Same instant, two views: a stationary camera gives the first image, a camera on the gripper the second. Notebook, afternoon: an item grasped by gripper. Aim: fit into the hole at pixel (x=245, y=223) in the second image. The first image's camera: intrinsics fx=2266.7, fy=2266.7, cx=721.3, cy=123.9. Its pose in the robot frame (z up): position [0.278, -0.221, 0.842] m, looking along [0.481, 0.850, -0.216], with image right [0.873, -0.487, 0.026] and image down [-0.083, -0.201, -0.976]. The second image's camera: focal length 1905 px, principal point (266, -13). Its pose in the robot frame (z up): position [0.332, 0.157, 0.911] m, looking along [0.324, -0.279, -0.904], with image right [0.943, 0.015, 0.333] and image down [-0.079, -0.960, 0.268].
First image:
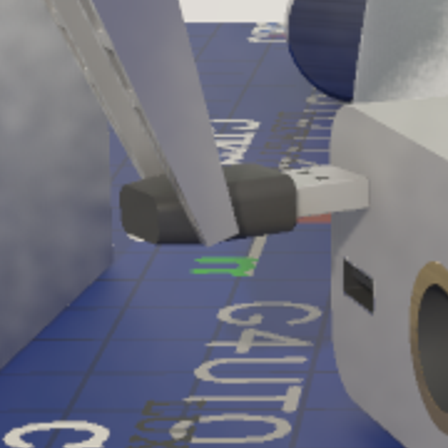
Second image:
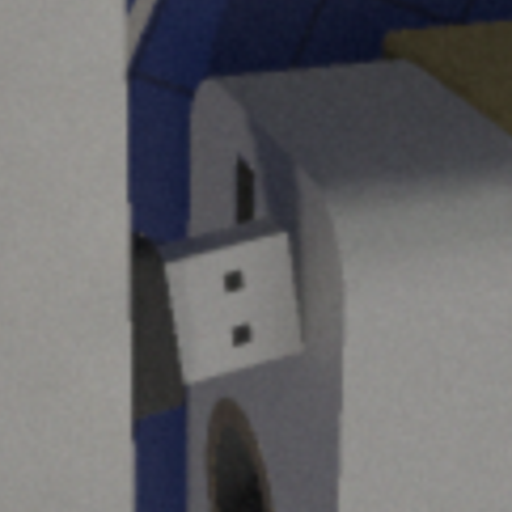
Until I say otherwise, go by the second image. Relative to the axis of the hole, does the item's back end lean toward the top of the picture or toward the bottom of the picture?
Down
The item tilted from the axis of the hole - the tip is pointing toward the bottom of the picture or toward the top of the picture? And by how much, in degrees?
Up, 7 degrees
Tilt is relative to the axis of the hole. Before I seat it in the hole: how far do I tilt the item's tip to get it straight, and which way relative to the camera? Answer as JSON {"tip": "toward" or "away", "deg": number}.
{"tip": "away", "deg": 3}
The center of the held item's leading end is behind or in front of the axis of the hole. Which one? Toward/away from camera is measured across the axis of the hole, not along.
In front
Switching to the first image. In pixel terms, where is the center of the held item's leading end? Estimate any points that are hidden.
(349, 185)
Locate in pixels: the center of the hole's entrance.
(358, 285)
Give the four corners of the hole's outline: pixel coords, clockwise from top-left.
(343, 258), (373, 280), (373, 314), (343, 291)
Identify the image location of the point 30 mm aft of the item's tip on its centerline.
(153, 212)
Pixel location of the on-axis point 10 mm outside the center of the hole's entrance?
(292, 293)
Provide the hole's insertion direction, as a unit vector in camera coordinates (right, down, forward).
[0.87, -0.08, 0.48]
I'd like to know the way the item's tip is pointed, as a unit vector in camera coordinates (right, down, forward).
[0.80, -0.11, 0.59]
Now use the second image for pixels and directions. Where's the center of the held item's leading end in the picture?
(288, 282)
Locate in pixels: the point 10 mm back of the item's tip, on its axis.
(185, 311)
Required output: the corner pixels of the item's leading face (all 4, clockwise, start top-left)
(271, 214), (288, 231), (305, 351), (288, 332)
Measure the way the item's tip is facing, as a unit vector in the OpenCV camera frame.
[0.93, -0.21, 0.29]
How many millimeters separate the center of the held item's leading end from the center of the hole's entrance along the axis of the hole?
1 mm
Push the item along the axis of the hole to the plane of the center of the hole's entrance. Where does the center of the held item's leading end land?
(298, 281)
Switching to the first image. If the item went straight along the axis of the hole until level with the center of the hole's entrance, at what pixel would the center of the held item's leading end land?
(356, 185)
